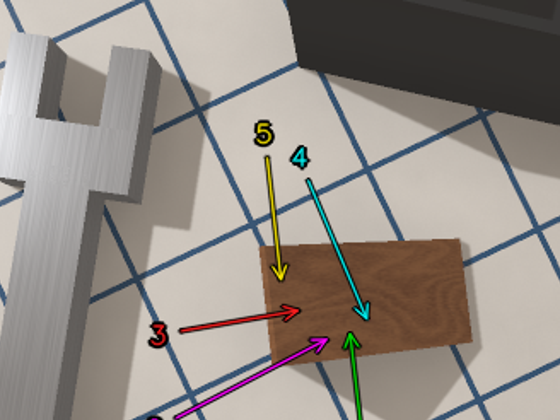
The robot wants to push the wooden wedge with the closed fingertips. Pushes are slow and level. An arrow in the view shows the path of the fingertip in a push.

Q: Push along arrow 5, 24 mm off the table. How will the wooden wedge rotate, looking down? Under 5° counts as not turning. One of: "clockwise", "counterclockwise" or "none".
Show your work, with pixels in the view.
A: The push goes from [267, 157] to [281, 279].
In the view, it goes mostly down.
The center of mass is at [345, 302].
The push's line passes left of the center of mass.
Pushing down, left of the center of mass, turns it counterclockwise.
Answer: counterclockwise
